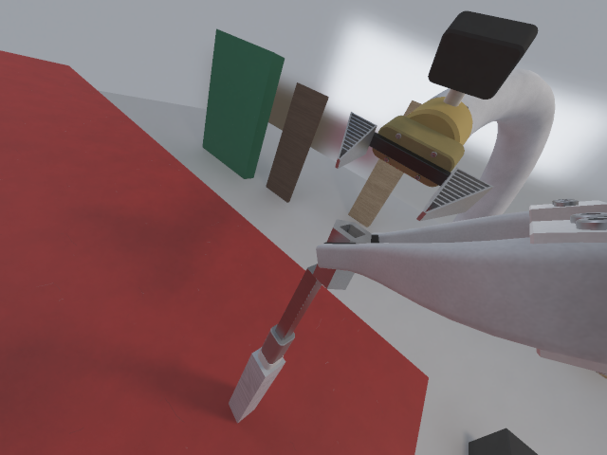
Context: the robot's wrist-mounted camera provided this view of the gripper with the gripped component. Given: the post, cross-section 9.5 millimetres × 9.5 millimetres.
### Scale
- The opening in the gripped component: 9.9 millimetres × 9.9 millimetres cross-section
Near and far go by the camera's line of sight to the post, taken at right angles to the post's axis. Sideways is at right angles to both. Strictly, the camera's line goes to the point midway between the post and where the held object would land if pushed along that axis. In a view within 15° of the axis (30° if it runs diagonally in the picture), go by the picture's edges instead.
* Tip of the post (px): [317, 271]
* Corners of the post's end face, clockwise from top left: [306, 267], [317, 263], [328, 274], [317, 279]
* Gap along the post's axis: 3.6 mm
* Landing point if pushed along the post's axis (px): [327, 281]
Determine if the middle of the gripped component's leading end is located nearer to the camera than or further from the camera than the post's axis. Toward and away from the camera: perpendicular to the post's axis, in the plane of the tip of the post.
Nearer
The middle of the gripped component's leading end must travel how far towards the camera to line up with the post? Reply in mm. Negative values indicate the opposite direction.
-2.6
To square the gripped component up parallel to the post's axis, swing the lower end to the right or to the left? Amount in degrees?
Left, 5°
